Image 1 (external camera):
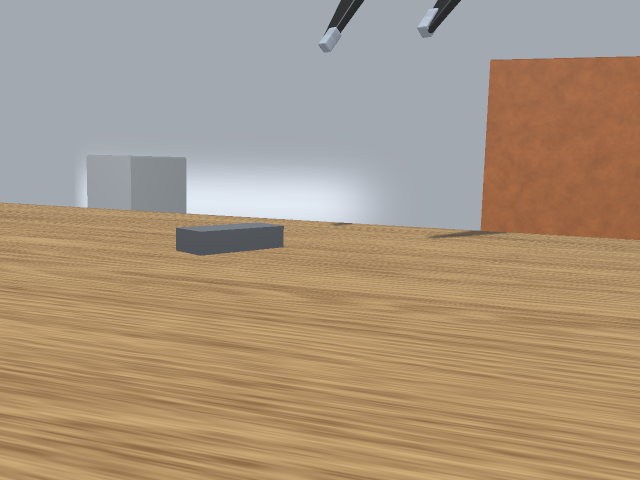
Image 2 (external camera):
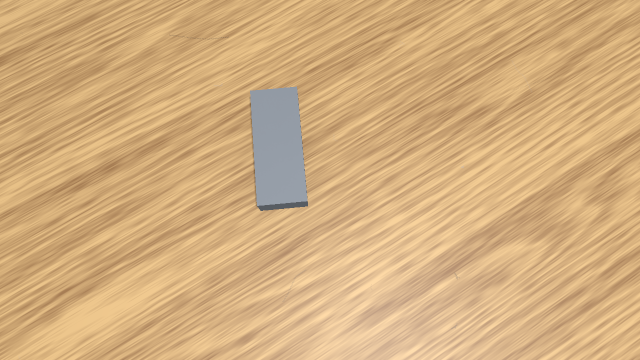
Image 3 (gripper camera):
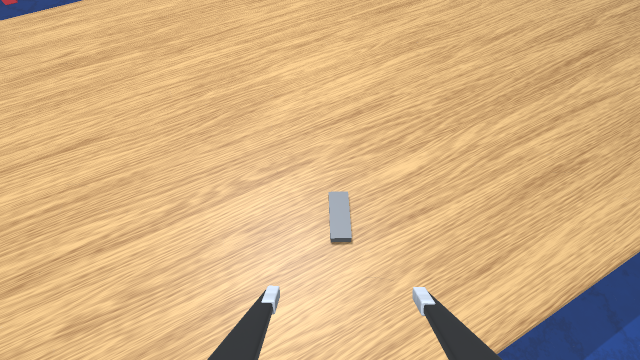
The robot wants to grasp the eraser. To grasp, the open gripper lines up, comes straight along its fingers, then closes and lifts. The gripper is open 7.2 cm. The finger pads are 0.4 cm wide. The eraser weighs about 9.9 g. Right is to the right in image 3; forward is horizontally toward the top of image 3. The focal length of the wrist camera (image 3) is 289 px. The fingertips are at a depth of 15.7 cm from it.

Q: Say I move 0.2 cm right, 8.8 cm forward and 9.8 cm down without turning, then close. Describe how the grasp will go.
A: The fingers miss it, and close on air.

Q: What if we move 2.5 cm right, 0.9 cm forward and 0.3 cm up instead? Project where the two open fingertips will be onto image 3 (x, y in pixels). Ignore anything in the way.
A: (325, 273) and (457, 273)

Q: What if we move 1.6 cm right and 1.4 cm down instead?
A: (310, 296) and (433, 297)
